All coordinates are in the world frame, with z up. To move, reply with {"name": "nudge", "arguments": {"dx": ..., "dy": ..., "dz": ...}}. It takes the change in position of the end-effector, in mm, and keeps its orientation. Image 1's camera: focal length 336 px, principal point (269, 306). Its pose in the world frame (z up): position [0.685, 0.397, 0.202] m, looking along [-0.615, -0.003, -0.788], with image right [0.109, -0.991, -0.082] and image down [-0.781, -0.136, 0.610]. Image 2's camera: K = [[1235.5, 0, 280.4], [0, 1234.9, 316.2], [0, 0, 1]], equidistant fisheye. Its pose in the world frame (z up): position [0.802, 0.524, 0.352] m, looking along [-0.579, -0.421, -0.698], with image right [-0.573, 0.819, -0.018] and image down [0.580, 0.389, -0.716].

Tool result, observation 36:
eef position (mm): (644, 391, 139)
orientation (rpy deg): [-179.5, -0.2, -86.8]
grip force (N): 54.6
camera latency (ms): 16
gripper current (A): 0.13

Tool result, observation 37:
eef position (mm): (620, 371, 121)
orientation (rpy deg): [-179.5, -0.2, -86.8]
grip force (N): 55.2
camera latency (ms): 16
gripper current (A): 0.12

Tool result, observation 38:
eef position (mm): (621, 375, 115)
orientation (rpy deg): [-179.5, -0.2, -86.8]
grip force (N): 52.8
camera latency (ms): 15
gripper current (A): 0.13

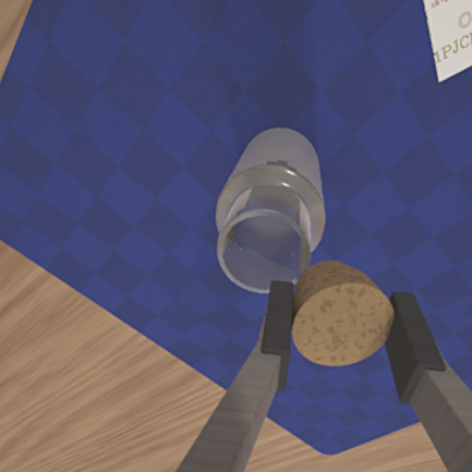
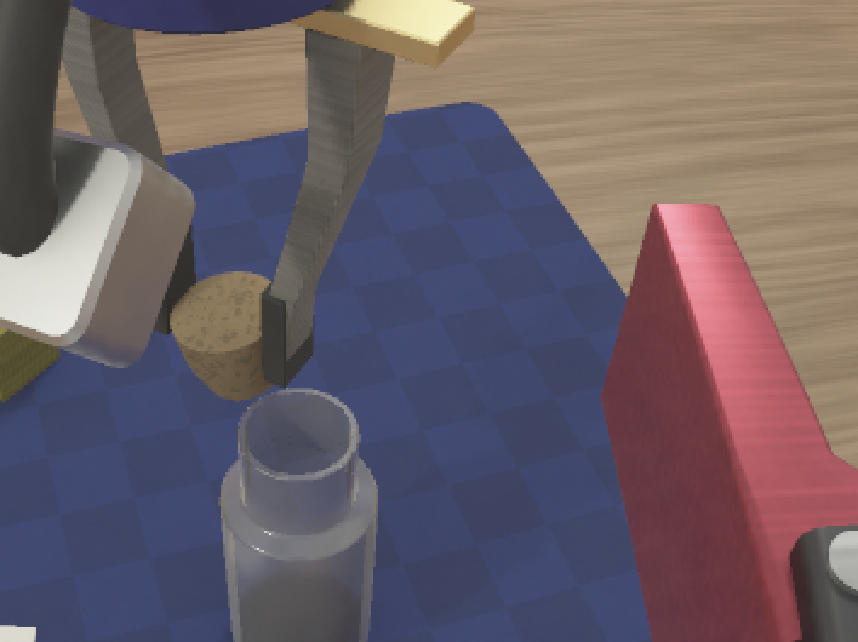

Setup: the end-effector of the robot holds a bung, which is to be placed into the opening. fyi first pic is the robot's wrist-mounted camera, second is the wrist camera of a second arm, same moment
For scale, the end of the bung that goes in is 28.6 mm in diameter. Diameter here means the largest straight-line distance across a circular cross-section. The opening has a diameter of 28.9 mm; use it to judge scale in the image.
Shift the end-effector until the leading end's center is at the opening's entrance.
{"name": "nudge", "arguments": {"dx": 8, "dy": 24, "dz": -3}}

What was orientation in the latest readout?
[-179.5, -0.2, -86.8]

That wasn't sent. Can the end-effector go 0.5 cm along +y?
{"name": "nudge", "arguments": {"dx": 0, "dy": 5, "dz": 0}}

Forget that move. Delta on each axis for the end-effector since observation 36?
(-23, -16, -24)
